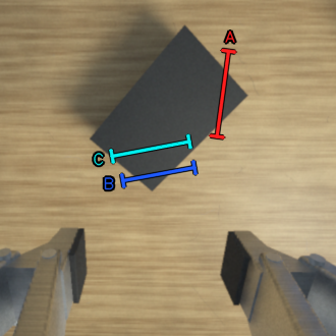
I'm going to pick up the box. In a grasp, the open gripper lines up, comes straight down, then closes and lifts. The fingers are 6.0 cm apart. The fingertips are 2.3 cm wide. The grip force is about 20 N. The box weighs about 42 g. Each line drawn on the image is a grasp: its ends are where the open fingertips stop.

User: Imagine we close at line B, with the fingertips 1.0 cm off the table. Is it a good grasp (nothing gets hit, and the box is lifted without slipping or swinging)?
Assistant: No.
